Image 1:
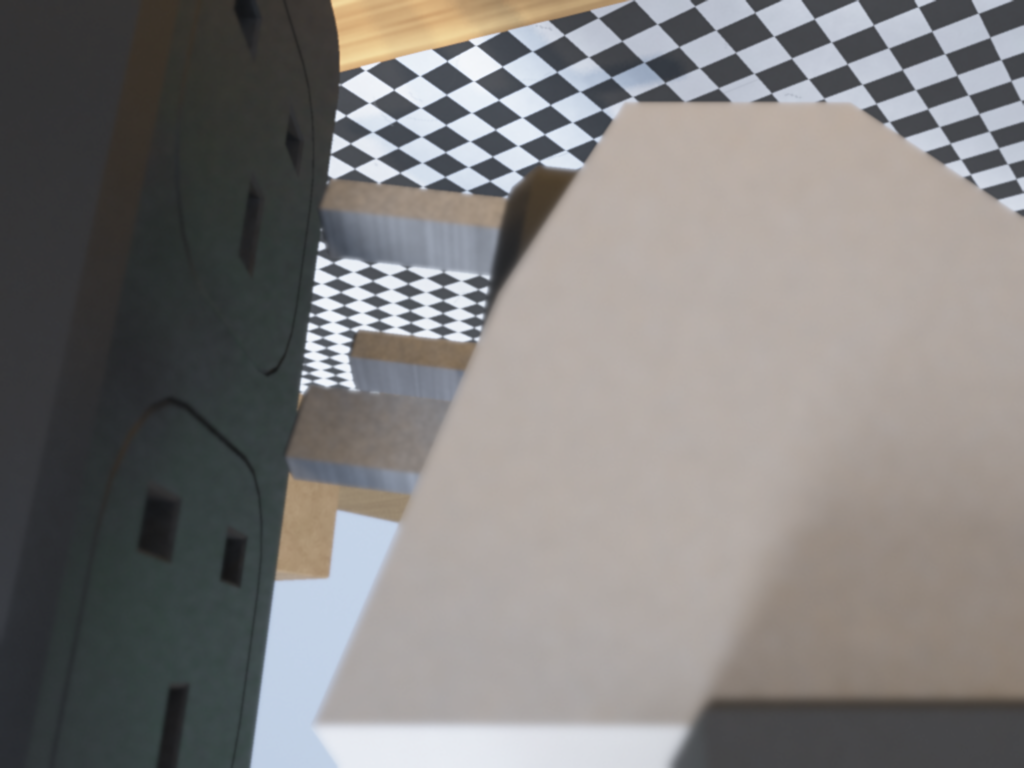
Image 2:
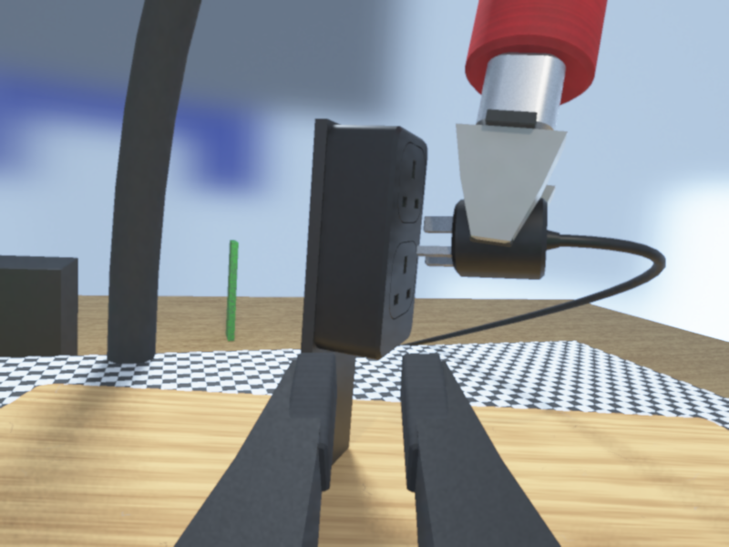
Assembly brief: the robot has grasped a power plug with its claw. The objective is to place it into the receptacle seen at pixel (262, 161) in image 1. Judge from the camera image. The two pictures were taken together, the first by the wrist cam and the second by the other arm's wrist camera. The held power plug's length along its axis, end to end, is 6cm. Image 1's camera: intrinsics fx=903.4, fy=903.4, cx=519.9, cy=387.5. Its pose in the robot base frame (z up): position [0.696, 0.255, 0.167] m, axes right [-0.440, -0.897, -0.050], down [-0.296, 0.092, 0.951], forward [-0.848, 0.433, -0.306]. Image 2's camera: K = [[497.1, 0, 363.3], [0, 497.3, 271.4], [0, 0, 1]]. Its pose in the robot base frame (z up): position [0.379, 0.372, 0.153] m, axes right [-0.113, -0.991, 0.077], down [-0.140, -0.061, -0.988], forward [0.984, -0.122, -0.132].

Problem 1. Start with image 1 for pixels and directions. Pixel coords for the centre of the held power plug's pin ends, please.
(317,367)

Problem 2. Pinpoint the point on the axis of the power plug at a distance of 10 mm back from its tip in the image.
(417,379)

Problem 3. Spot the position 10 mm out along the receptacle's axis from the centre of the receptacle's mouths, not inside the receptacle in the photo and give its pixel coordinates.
(357,167)

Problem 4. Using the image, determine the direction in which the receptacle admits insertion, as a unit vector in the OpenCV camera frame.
[-1.00, -0.06, -0.02]

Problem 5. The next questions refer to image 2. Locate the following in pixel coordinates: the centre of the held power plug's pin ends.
(423,238)

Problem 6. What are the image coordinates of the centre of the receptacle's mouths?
(404,279)

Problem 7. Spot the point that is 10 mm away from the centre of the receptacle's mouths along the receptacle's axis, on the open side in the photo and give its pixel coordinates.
(422,281)

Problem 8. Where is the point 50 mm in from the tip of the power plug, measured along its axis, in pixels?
(524,239)

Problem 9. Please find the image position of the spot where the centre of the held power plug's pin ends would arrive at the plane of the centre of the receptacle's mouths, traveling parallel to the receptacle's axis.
(407,237)

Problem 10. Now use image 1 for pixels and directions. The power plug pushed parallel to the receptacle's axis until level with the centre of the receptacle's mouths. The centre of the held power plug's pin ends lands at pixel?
(232,362)

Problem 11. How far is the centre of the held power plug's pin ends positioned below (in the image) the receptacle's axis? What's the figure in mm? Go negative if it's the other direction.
20.4

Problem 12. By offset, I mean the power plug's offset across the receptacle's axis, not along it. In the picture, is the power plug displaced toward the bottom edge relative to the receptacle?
Yes

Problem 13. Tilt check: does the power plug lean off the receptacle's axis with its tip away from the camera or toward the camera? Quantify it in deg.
away, 4°

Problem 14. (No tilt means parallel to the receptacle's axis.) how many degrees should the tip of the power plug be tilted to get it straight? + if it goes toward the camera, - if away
+4°

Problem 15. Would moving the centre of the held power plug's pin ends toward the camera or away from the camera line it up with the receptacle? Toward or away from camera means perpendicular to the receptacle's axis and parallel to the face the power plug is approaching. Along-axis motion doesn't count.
away

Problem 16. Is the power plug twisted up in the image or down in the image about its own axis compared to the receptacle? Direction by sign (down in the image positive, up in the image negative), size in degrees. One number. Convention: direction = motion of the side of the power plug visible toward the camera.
-18
